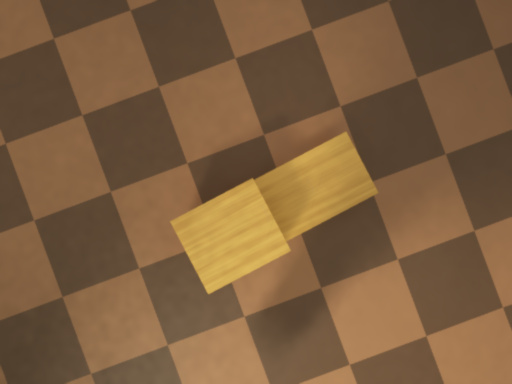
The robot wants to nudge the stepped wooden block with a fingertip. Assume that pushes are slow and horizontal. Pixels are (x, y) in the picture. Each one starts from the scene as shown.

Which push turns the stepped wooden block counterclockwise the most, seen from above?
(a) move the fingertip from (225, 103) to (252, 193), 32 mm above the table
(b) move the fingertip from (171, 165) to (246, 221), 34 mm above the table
(b)

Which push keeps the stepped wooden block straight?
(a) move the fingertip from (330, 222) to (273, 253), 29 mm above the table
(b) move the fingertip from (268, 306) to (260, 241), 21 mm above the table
(b)
